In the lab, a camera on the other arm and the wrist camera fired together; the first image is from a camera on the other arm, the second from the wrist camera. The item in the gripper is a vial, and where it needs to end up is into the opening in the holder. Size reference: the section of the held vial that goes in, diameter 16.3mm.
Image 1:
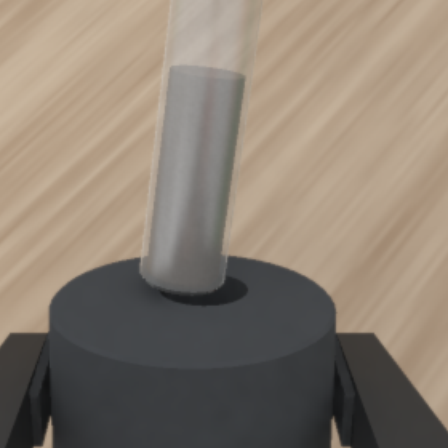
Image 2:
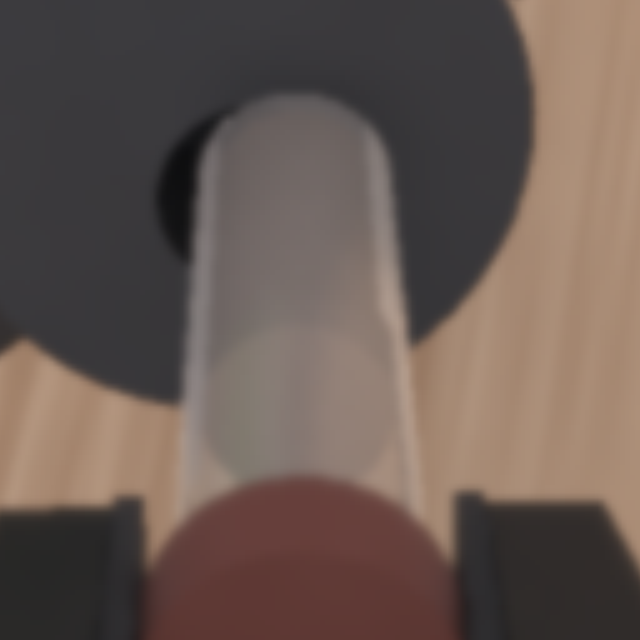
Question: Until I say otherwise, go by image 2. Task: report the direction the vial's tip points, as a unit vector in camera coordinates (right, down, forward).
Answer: [0.00, -0.30, 0.95]
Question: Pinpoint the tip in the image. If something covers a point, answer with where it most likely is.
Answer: [294, 176]
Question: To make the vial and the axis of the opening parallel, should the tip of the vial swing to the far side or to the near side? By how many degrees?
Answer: 0°
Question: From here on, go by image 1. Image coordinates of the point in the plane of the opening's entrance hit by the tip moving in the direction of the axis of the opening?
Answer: [181, 288]
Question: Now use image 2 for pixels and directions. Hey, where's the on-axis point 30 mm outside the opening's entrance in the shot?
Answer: [295, 351]
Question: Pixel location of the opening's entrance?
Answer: [252, 196]
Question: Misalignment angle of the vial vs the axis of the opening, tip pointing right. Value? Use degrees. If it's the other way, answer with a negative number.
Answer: +7
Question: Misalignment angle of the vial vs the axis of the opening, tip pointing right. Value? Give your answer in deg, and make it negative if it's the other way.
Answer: +7
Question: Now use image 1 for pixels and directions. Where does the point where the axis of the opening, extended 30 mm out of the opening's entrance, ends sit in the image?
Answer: [204, 134]
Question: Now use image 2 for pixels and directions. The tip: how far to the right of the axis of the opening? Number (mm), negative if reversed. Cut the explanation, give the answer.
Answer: +4.0
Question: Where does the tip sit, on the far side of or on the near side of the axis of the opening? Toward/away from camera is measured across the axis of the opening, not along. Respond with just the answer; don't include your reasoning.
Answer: near side
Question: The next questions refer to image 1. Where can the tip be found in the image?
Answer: [181, 279]
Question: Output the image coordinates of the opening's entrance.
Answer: [203, 288]
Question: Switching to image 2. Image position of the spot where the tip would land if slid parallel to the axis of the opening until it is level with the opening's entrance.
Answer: [292, 168]
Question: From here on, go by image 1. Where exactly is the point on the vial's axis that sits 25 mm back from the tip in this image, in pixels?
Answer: [197, 153]
